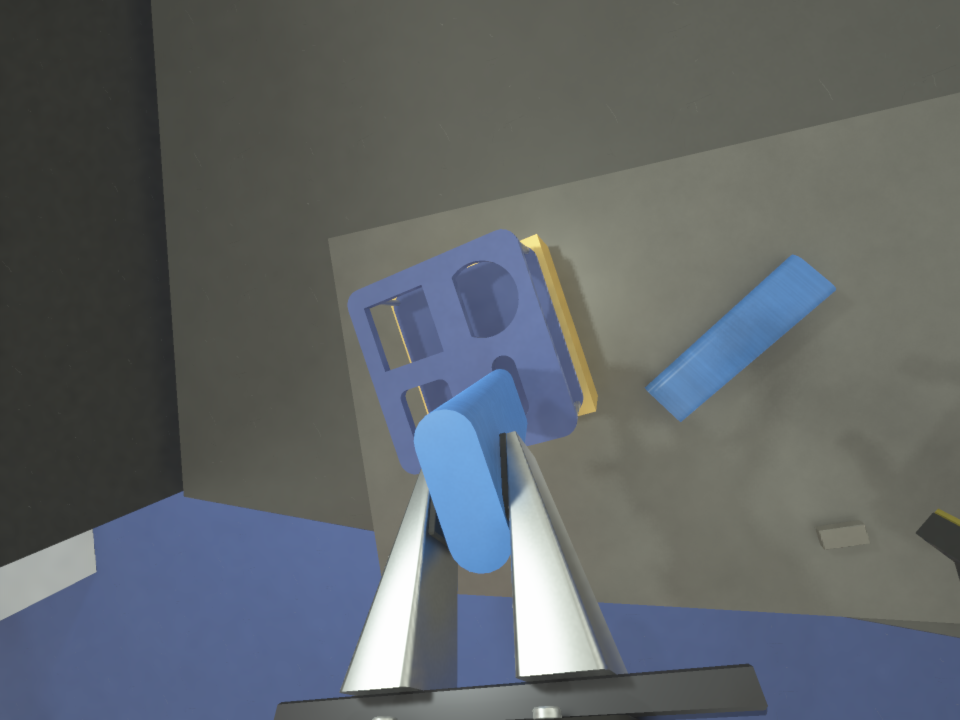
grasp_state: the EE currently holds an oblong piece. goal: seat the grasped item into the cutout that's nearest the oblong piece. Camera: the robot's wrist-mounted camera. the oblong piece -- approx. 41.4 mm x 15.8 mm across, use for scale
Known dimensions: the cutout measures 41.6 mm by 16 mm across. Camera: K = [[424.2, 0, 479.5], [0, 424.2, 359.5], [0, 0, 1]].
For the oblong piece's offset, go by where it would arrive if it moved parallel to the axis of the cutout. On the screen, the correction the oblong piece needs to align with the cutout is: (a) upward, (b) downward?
(a) upward

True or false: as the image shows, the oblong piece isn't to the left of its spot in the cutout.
True

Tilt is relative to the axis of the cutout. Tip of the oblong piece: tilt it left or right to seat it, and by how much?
Right by 9°

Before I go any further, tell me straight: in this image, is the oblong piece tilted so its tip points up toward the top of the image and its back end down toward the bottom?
No

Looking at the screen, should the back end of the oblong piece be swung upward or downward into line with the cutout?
downward
